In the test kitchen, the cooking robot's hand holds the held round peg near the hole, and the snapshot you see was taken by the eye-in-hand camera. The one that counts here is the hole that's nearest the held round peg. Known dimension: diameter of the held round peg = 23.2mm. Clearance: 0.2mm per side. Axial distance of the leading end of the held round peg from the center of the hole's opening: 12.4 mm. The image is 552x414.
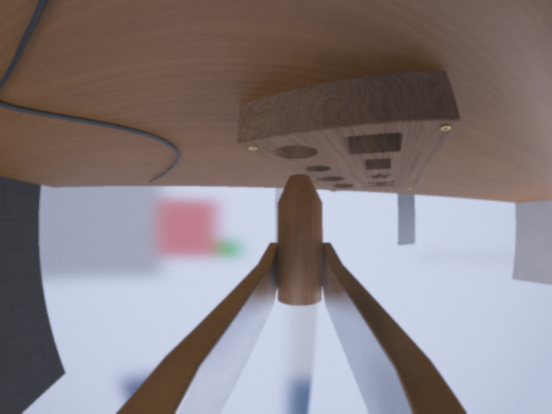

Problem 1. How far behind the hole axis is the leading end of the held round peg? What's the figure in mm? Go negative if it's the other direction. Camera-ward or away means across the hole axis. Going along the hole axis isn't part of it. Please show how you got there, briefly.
Tip at [299, 176], hole at [295, 152]
Gap along the axis ≈ 12.4 mm
Pushed straight in, it lands at [299, 153]
Its miss has a component of 1.2 px away from the viewer
Scale that way ≈ 0.56 px/mm
Offset = 1.2 / 0.56 = 2.1 mm
Final answer: 2.1

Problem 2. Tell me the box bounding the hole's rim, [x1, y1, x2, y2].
[272, 145, 317, 158]

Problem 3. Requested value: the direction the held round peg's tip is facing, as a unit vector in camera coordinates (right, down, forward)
[0.00, -1.00, 0.09]

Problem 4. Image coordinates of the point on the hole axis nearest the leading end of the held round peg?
[295, 175]

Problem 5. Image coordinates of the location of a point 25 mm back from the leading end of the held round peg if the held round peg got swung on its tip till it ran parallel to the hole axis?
[299, 224]

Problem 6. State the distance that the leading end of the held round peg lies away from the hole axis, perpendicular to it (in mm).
2.9
